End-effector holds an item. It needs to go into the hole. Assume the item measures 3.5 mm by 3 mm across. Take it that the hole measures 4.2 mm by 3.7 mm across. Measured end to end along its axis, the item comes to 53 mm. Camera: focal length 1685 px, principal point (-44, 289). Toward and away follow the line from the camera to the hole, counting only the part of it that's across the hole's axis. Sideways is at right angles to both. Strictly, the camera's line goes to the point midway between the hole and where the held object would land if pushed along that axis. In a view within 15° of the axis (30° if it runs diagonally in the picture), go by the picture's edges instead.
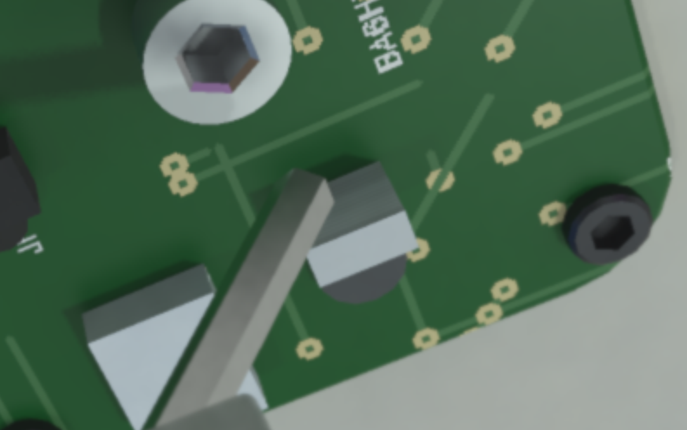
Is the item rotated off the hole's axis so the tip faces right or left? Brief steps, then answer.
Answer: Tip at (306, 189)
10 mm back along its center line: (243, 307)
If it were straight, that would be at (349, 289)
The difference has a component of 105.3 px left
At about 19.45 px/mm, that's 105.3 / 19.45 = 5.4 mm
Its tail end leans asin(5.4 / 10) = 33° that way, so its tip points right
=> Right
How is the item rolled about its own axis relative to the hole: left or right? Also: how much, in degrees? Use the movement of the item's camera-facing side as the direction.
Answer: 0 degrees
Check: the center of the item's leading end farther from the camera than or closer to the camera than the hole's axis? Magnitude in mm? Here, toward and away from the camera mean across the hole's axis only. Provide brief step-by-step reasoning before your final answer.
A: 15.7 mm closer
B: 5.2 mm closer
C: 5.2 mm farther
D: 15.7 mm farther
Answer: Tip at (306, 189), hole at (217, 58)
Gap along the axis ≈ 8.6 mm
Pushed straight in, it lands at (274, 115)
Its miss has a component of 74.9 px farther from the camera
Scale that way ≈ 14.39 px/mm
Offset = 74.9 / 14.39 = 5.2 mm
=> C
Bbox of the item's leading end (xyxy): [278, 166, 334, 211]
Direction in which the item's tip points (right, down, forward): [0.45, -0.66, 0.59]
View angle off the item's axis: 45 degrees
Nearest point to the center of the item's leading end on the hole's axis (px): (245, 129)
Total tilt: 33 degrees
